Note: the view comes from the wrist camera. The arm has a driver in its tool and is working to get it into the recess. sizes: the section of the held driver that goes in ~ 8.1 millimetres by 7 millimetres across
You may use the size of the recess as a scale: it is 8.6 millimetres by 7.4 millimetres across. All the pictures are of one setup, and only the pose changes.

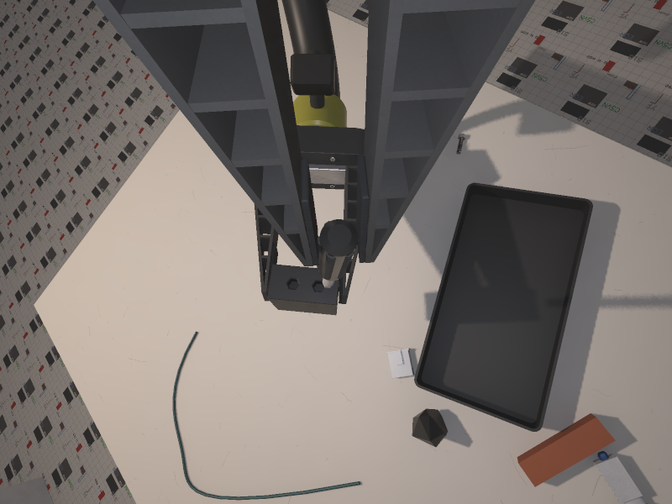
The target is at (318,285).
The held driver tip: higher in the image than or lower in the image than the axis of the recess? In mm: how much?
Lower, 0.1 mm

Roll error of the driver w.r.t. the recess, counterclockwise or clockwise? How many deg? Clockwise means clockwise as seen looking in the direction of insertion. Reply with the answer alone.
Counterclockwise, 4°

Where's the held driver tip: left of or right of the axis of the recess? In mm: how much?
Right, 7.2 mm

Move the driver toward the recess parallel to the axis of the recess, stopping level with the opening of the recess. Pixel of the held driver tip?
(328,286)

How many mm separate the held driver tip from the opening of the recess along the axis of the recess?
Unclear from nearly end-on: about 4 to 34 mm. A look from the side would settle it.

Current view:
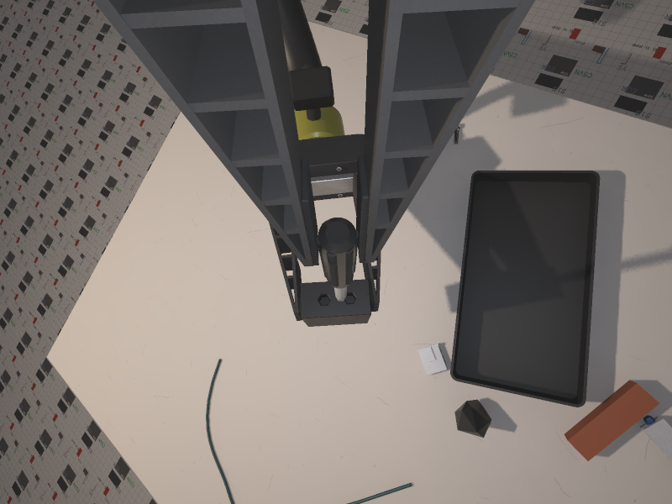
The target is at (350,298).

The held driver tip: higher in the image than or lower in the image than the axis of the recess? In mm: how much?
Lower, 0.6 mm

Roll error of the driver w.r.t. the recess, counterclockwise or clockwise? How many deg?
0°

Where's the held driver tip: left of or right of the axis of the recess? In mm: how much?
Left, 6.6 mm

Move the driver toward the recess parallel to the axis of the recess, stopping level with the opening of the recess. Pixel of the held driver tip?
(341,298)

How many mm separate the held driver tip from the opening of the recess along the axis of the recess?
Unclear from nearly end-on: about 5 to 34 mm. A look from the side would settle it.

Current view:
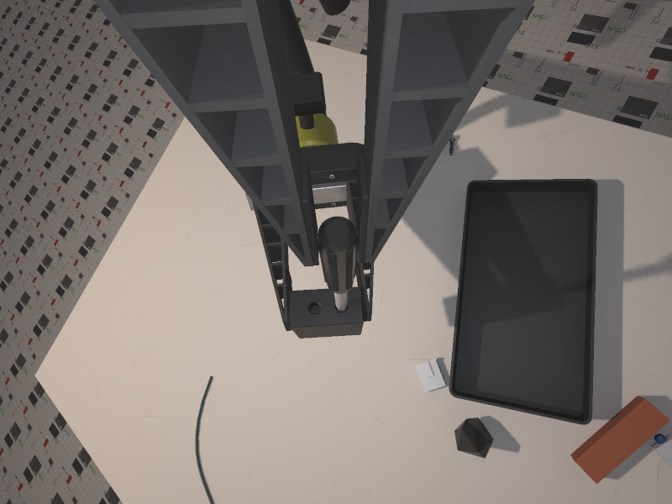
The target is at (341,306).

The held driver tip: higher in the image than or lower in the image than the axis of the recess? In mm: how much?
Higher, 0.1 mm

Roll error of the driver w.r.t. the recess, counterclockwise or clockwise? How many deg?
0°

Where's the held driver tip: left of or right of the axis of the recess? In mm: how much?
Right, 0.1 mm

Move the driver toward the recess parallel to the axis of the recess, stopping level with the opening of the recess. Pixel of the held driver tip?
(341,306)

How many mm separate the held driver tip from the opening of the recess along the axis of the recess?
Unclear from nearly end-on: about 0 to 24 mm. A look from the side would settle it.

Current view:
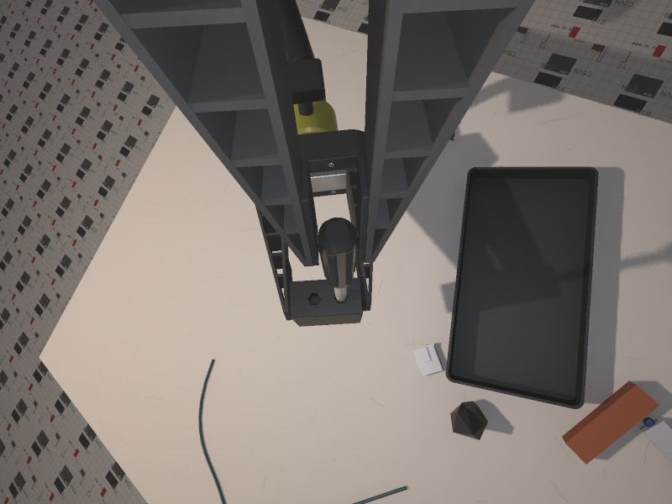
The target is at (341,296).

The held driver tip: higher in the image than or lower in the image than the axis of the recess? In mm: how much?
0.0 mm

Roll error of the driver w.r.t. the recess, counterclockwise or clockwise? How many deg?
0°

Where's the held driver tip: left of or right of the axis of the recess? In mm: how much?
0.0 mm

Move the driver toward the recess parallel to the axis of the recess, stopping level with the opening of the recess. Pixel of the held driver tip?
(341,296)

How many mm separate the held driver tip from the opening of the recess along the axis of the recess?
Unclear from nearly end-on: about 0 to 25 mm. A look from the side would settle it.

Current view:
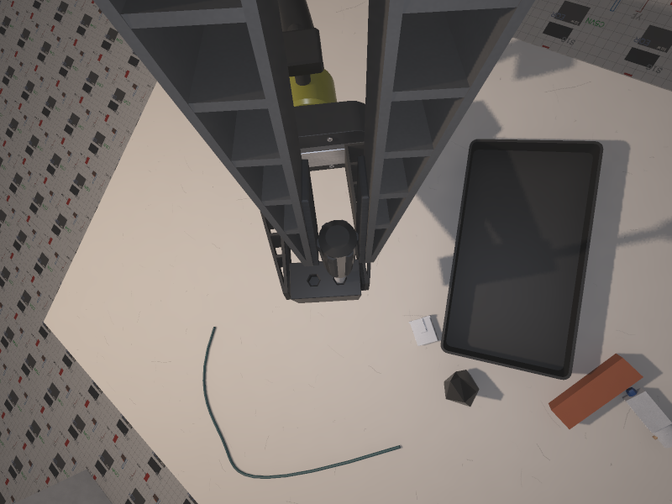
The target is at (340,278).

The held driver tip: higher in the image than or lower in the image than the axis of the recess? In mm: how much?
0.0 mm

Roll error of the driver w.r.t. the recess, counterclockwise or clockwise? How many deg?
0°

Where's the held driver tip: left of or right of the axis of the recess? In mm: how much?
0.0 mm

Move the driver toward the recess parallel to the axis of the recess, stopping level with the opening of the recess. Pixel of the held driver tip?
(340,278)

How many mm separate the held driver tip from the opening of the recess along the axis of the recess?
Unclear from nearly end-on: about 0 to 25 mm. A look from the side would settle it.

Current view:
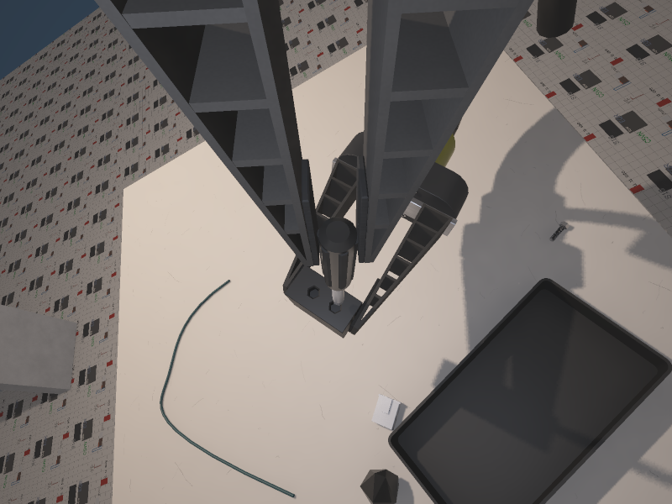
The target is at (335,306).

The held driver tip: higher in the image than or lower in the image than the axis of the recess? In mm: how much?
Higher, 3.7 mm

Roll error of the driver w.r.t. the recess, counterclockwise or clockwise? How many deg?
Counterclockwise, 14°

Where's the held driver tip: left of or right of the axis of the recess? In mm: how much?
Right, 2.4 mm

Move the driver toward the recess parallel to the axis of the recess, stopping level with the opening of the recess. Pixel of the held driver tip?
(338,301)

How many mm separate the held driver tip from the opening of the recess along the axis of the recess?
Unclear from nearly end-on: about 0 to 29 mm. A look from the side would settle it.

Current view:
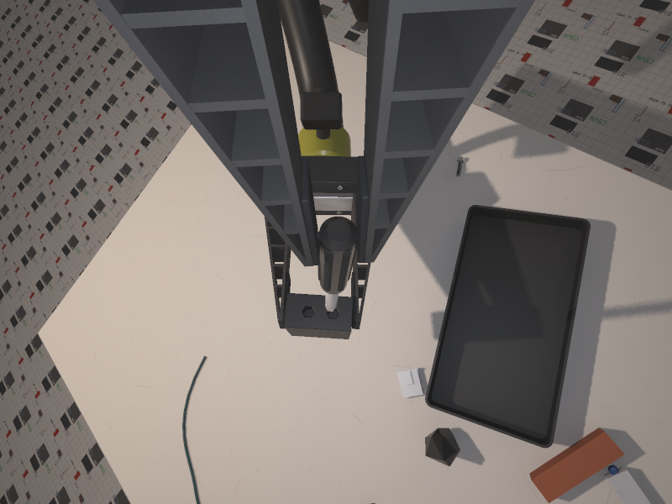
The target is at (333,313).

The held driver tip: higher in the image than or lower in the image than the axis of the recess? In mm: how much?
Higher, 0.2 mm

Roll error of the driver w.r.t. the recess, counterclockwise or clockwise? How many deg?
Clockwise, 4°

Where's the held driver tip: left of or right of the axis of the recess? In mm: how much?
Left, 1.7 mm

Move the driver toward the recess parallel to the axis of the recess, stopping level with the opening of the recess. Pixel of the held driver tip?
(331,312)

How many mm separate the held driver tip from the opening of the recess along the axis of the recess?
Unclear from nearly end-on: about 19 to 50 mm. A look from the side would settle it.

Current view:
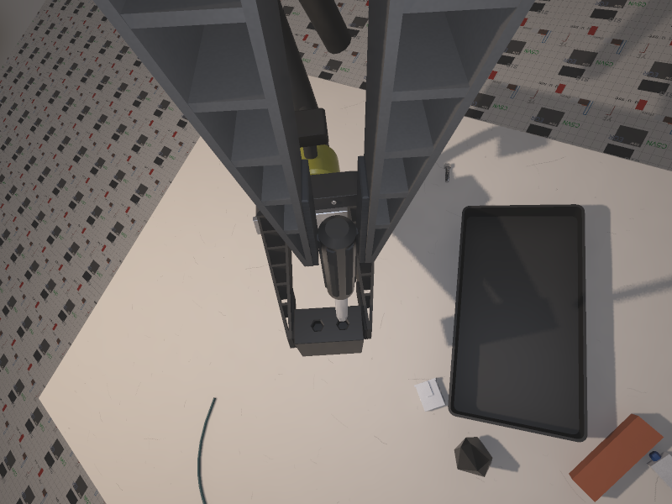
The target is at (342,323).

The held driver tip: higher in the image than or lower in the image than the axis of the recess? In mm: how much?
Higher, 0.1 mm

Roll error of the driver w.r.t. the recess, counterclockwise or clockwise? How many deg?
0°

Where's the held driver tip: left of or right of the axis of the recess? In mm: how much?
Left, 0.2 mm

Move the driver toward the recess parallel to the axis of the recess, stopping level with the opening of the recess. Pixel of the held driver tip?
(342,323)

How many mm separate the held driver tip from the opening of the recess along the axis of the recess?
Unclear from nearly end-on: about 16 to 46 mm. A look from the side would settle it.
